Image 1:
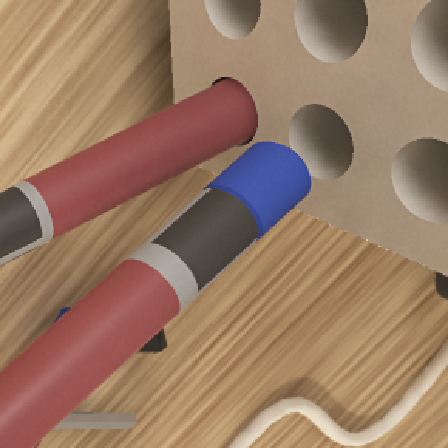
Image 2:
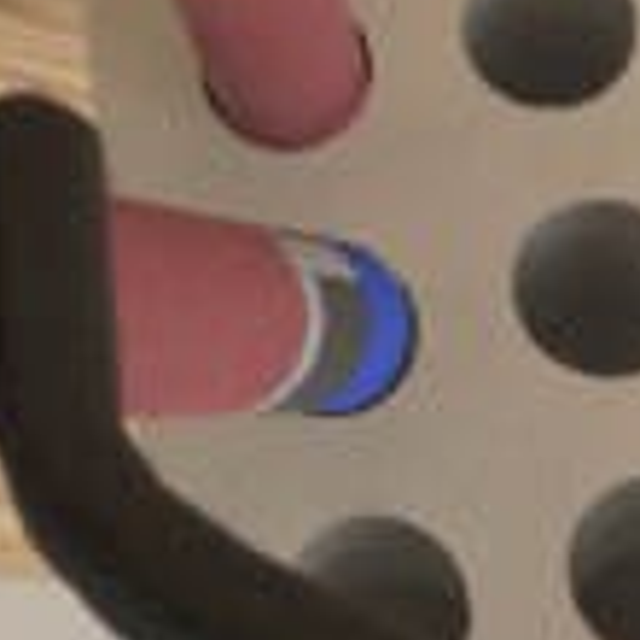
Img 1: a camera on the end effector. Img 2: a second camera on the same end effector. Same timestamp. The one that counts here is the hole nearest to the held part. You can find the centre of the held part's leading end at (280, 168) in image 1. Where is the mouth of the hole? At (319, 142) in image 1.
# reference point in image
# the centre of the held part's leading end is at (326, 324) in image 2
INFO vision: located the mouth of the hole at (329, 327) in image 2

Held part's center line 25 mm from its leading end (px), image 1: (185, 255)
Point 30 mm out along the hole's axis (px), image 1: (184, 212)
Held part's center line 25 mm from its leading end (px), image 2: (246, 318)
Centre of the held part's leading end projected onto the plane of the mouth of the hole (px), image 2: (338, 351)
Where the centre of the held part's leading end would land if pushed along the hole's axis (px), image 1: (328, 143)
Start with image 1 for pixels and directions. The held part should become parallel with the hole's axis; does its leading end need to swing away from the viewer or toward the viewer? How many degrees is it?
1° toward
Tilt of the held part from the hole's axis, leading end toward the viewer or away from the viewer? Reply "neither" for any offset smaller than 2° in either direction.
neither
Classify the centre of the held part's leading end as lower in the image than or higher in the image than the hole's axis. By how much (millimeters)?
1.0 mm lower
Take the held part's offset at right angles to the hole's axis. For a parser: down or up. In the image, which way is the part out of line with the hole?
down
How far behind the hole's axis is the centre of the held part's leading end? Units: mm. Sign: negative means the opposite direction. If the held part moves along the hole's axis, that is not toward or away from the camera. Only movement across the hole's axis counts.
-1.8
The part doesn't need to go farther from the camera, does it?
Yes, it does.
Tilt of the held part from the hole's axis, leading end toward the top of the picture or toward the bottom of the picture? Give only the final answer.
Up
